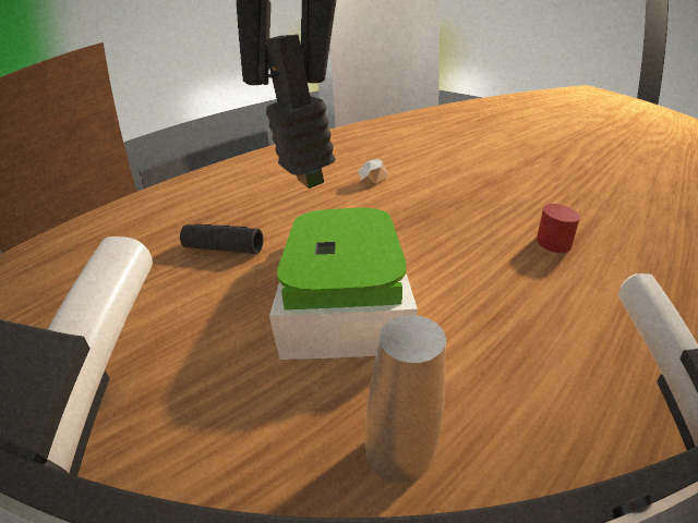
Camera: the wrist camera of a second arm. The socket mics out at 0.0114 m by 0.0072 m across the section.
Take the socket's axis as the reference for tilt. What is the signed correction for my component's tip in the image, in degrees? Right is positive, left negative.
-7°

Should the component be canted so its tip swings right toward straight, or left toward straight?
Left

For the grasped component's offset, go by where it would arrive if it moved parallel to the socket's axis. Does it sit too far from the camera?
Yes.

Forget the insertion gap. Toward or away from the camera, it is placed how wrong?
Too far away from the camera

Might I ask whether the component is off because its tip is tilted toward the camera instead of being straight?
No

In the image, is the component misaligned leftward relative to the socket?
Yes

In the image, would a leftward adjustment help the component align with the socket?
No

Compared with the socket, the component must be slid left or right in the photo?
Right

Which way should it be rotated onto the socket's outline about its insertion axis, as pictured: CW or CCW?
CW

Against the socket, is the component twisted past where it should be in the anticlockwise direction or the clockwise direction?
anticlockwise

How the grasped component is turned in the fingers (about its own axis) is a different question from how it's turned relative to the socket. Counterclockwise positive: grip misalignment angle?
+30°

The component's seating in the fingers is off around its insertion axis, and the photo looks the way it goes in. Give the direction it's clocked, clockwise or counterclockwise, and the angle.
counterclockwise, 30°
